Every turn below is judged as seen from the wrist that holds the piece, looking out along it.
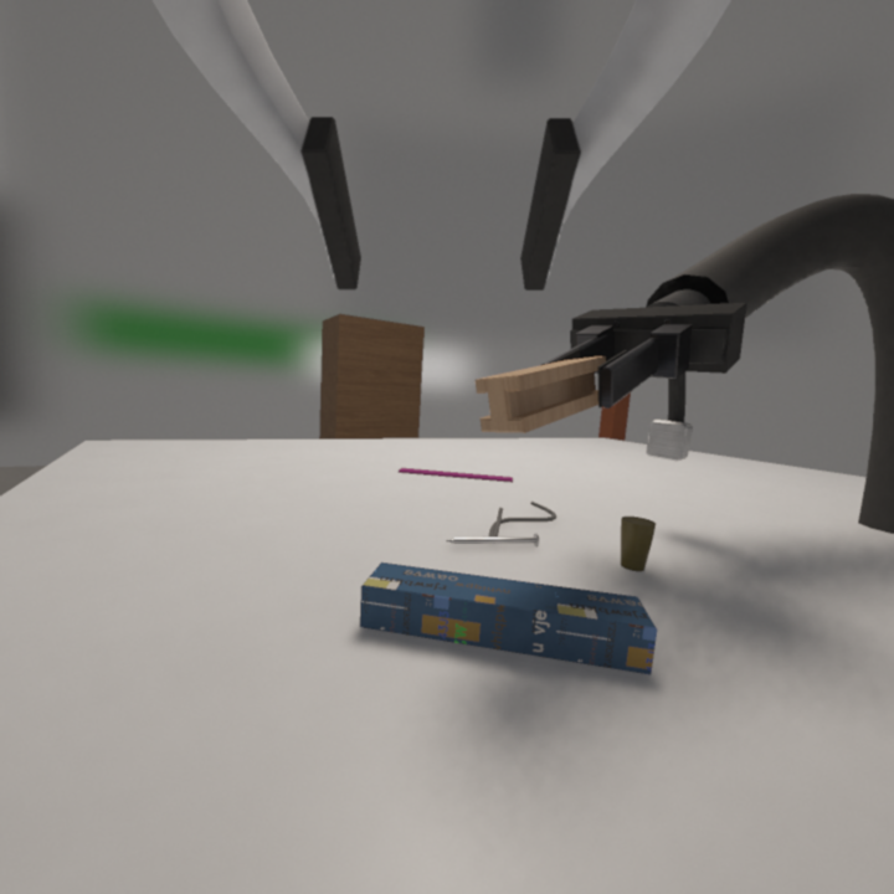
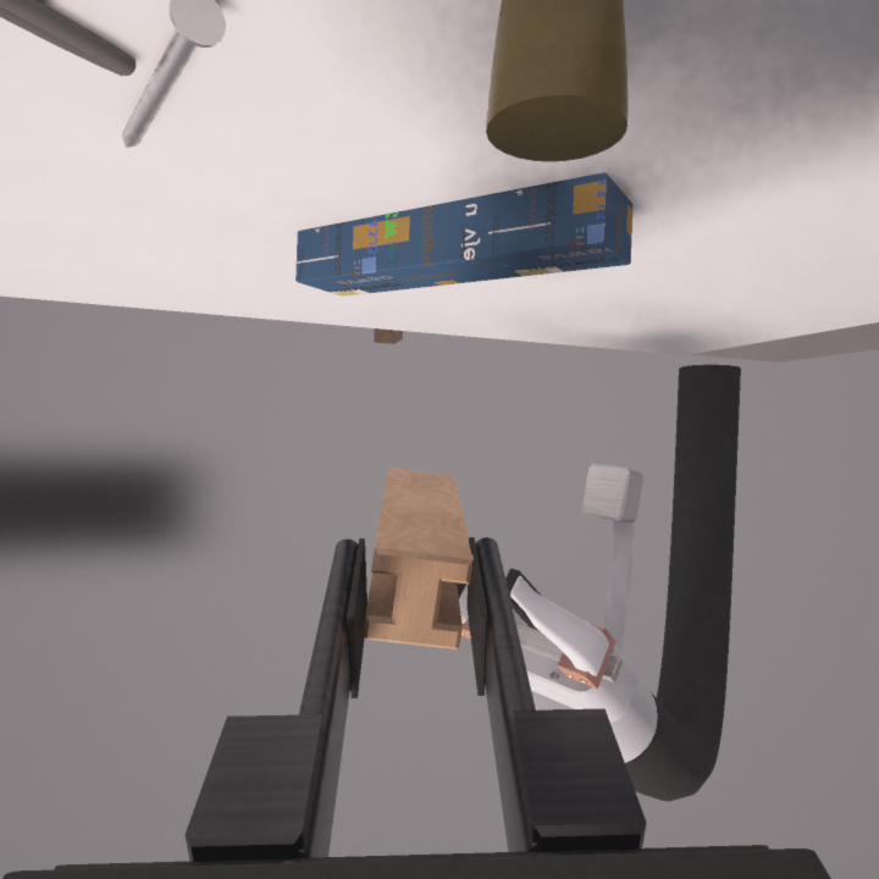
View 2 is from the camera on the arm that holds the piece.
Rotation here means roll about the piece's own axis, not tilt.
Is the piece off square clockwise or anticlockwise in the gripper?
clockwise
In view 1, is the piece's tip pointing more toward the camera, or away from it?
toward
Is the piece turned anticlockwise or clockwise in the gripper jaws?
clockwise
